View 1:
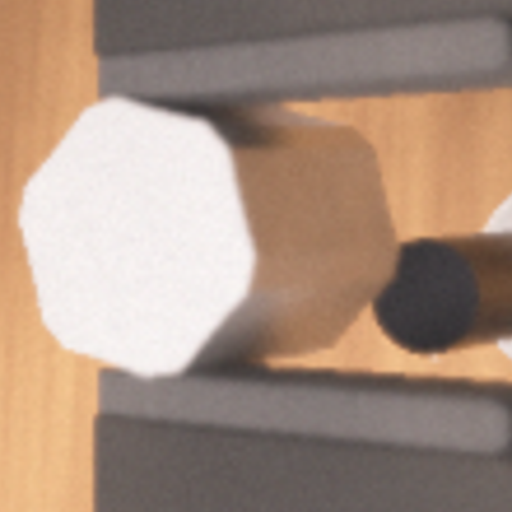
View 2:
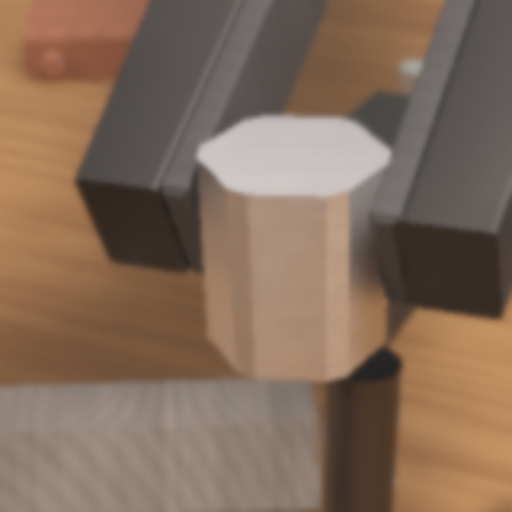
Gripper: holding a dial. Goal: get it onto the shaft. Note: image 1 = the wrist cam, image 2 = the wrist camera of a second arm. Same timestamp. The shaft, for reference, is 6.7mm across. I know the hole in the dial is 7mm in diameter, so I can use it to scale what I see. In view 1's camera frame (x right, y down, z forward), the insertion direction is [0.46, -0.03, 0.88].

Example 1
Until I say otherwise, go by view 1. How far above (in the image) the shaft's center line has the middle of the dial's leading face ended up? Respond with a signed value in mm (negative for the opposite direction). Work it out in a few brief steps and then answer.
Leading end at (290, 229), shaft at (424, 296)
Gap along the axis ≈ 4.9 mm
Pushed straight on, it lands at (327, 227)
Its miss has a component of 78.1 px toward the top of the picture
Scale that way ≈ 17.38 px/mm
Offset = 78.1 / 17.38 = 4.5 mm
So: 4.5

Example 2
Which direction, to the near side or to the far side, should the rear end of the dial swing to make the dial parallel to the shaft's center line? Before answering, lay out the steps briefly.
Leading end at (290, 229)
10 mm back along its center line: (195, 234)
If it were straight, that would be at (206, 234)
The difference has a component of 10.5 px to the far side
At about 16.59 px/mm, that's 10.5 / 16.59 = 0.6 mm
Its rear end leans asin(0.6 / 10) = 3° that way, so its leading end points to the near side
So: near side

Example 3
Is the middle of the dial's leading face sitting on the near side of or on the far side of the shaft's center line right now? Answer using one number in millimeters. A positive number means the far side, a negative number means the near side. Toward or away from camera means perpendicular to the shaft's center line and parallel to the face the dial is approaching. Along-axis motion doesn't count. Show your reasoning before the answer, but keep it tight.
View 1: leading end at (290, 229), shaft at (424, 296)
View 2: leading end at (297, 336), shaft at (364, 362)
Let g be the gap along the axis, d the offset away from view 1's camera, and s the offset downward in view 1
s ≈ -4.5 mm
In view 1 it looks 7.0 mm out along the axis: 0.4 g + 0.92 d + 0.03 s = 7.0
In view 2 it looks 1.9 mm out along the axis: 0.86 g - 0.49 d - 0.1 s = 1.9
Solving: g = 4.9 mm, d = 5.6 mm
So: 5.6
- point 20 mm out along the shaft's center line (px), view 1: (265, 317)
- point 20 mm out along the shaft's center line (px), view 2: (373, 140)
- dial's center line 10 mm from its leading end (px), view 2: (295, 226)
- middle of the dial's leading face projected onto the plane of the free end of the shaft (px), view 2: (297, 388)

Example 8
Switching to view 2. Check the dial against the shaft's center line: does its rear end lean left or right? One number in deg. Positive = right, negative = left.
-1
